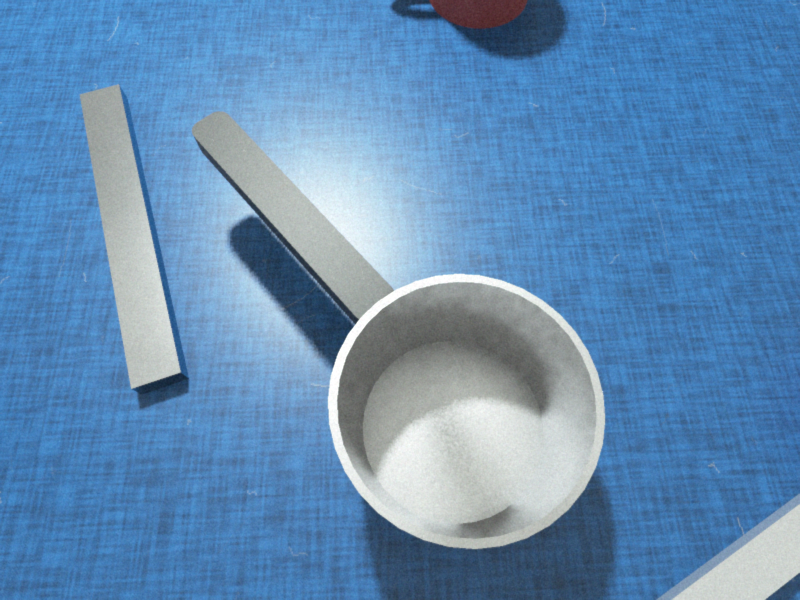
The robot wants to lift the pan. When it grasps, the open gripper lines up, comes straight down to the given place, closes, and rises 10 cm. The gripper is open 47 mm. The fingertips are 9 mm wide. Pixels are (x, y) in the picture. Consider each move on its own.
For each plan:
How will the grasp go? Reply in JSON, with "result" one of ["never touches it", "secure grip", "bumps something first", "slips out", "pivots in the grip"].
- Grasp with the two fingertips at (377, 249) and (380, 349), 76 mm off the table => {"result": "never touches it"}
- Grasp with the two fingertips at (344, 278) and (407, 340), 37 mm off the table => {"result": "bumps something first"}
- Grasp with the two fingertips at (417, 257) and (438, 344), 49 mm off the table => {"result": "secure grip"}
